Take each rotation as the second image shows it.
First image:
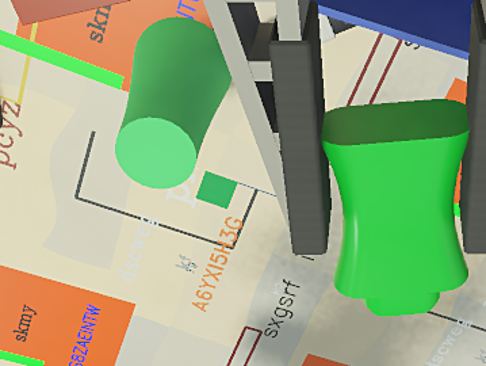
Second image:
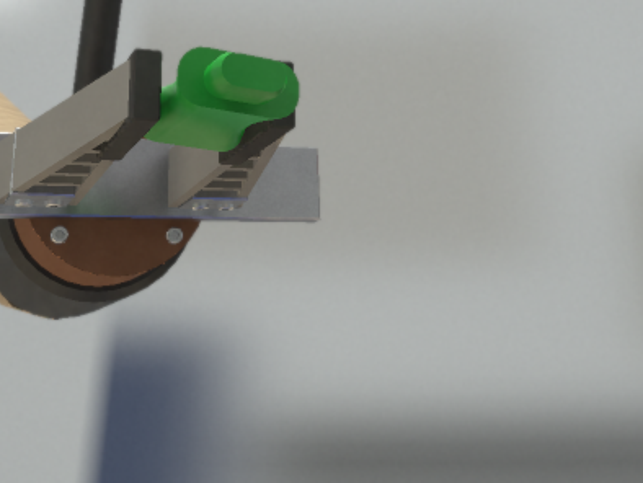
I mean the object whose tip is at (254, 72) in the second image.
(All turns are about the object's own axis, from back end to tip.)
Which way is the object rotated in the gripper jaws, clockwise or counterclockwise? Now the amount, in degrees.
Clockwise, 5°
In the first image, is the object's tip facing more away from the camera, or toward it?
Away
